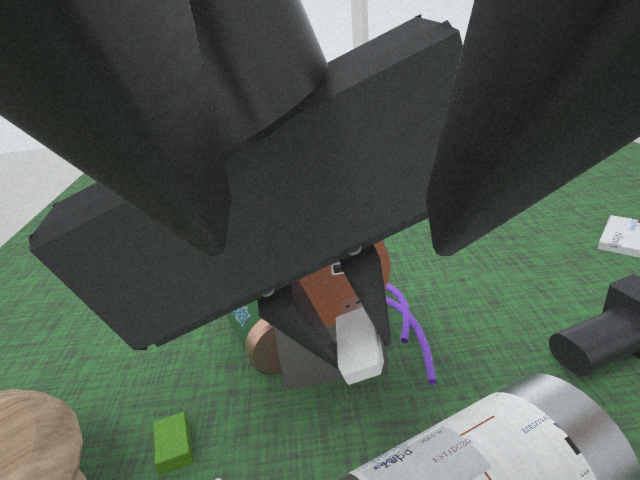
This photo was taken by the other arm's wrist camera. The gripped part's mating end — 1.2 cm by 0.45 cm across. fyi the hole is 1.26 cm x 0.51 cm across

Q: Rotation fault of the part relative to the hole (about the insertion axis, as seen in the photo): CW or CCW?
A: CCW
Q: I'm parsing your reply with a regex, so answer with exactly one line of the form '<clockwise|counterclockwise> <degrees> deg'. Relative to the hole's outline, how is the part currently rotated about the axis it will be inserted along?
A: counterclockwise 19.6 deg
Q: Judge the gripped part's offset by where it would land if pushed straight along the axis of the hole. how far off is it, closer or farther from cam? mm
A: farther, 7.6 mm
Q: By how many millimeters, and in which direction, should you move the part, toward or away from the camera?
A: 7.6 mm toward the camera
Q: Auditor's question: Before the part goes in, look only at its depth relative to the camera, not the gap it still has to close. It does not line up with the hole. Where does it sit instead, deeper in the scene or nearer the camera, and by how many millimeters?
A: Deeper in the scene, 7.6 mm
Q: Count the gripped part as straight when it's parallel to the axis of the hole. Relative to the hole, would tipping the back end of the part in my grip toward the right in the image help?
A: Yes
